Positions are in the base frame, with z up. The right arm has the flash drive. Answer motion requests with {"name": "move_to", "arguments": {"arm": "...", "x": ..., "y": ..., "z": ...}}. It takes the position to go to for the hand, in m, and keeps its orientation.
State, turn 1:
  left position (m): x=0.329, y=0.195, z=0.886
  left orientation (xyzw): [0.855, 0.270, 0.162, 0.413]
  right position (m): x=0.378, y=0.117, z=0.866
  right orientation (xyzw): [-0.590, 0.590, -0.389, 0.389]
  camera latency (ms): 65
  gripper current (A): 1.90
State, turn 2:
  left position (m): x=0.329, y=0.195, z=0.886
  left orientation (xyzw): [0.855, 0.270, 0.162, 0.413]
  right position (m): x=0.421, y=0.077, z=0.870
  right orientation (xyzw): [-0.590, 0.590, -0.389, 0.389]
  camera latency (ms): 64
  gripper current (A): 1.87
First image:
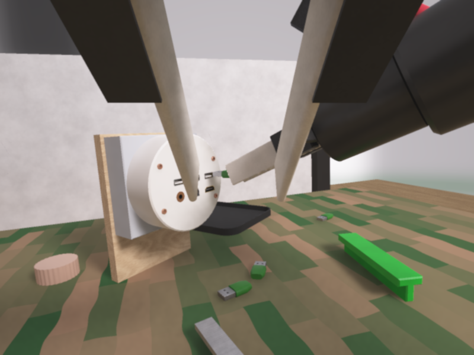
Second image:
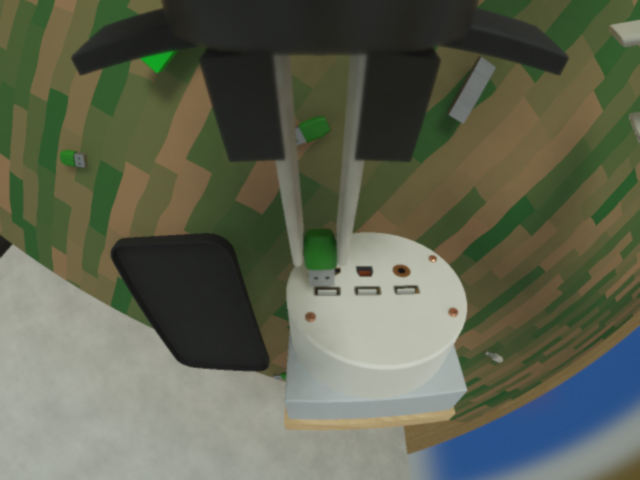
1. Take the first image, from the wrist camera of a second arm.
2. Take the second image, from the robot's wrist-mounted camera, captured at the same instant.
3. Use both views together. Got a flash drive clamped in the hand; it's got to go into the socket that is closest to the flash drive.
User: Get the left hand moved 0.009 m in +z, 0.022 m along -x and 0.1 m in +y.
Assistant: {"name": "move_to", "arguments": {"arm": "left", "x": 0.307, "y": 0.295, "z": 0.895}}
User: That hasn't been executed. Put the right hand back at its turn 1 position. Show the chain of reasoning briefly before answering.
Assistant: Now at x=0.421, y=0.077, z=0.870
Move by x=-0.043, y=0.040, z=-0.004
x: 0.421 - 0.043 = 0.378
y: 0.077 + 0.040 = 0.117
z: 0.870 - 0.004 = 0.866
Answer: {"name": "move_to", "arguments": {"arm": "right", "x": 0.378, "y": 0.117, "z": 0.866}}
